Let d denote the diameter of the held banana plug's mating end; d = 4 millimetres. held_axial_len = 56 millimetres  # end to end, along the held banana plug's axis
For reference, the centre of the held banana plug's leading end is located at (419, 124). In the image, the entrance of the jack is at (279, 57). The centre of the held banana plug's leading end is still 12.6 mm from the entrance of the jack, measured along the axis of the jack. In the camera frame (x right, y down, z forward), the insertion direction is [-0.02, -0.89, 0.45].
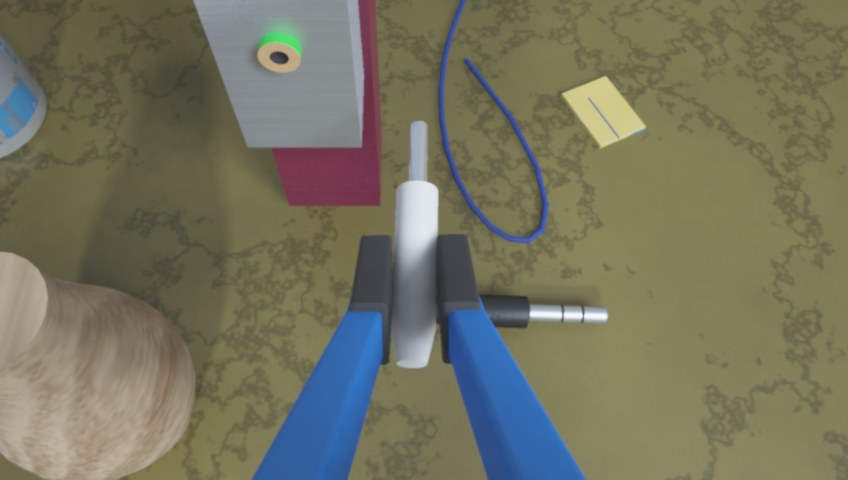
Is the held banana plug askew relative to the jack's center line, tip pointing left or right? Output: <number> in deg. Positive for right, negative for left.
2
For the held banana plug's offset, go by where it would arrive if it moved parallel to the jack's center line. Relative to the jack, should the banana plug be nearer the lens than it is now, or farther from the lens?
Nearer
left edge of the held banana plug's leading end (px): (413, 123)
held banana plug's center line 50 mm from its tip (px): (412, 331)
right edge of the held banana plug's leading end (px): (425, 124)
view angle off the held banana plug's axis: 54°
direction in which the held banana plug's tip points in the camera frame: [0.02, -0.90, 0.44]
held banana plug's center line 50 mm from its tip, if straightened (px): (423, 331)
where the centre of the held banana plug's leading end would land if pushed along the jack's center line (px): (418, 81)
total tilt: 2°
